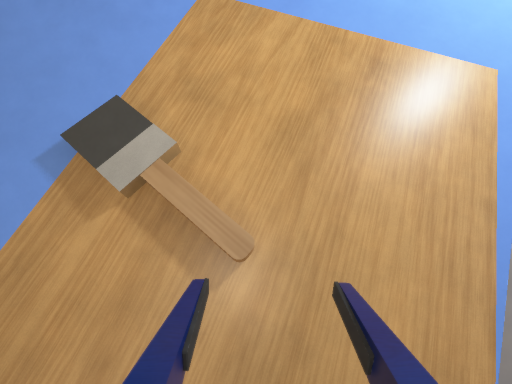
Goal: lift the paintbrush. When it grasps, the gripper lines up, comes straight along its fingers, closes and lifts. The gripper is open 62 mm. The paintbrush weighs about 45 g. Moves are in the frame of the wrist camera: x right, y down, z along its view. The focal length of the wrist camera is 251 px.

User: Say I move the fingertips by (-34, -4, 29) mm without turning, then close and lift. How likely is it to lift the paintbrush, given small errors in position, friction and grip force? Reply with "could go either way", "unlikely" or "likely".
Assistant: unlikely

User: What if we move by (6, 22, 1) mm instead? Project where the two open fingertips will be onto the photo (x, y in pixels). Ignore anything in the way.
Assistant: (222, 327) and (344, 330)

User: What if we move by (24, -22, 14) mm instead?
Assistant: (256, 235) and (367, 238)

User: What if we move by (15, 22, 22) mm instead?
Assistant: (241, 309) and (346, 311)
